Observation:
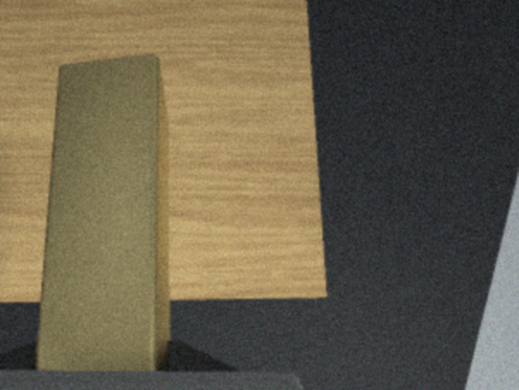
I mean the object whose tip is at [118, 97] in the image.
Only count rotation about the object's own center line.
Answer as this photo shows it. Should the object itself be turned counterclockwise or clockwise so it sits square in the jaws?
clockwise
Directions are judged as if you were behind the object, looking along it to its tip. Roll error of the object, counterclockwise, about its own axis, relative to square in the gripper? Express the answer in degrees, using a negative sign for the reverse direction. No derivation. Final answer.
8
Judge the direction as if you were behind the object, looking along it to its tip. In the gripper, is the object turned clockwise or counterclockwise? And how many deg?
counterclockwise, 8 deg
